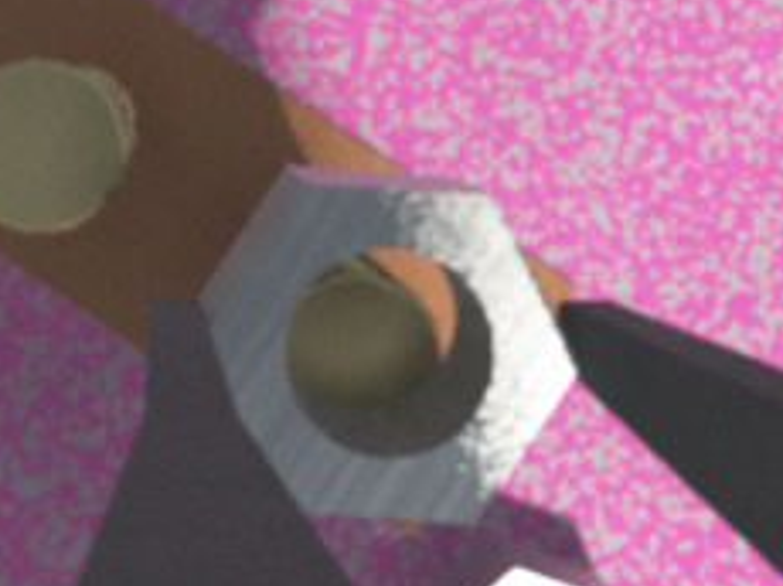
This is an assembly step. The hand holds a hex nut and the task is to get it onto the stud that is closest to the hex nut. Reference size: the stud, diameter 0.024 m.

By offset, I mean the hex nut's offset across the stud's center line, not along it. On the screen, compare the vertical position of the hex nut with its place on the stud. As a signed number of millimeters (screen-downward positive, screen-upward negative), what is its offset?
-6.2 mm
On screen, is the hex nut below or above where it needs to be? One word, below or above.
above
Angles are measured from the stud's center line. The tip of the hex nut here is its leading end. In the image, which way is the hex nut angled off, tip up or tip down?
Tip up
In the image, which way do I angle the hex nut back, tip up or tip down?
Tip down
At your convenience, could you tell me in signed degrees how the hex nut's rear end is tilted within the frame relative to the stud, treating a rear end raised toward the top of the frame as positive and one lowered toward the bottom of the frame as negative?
-2°
